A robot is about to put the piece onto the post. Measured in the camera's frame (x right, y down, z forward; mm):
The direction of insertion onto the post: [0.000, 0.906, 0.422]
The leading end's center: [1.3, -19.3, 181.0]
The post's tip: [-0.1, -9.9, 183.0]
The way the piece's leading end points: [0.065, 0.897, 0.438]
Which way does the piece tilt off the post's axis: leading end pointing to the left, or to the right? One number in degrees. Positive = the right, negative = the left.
4

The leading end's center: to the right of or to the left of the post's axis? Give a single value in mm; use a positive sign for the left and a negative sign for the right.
-1.4

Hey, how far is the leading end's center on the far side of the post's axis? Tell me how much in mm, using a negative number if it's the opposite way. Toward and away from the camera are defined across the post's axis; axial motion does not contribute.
2.2

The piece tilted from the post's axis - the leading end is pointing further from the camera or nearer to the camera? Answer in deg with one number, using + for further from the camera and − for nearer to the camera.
1
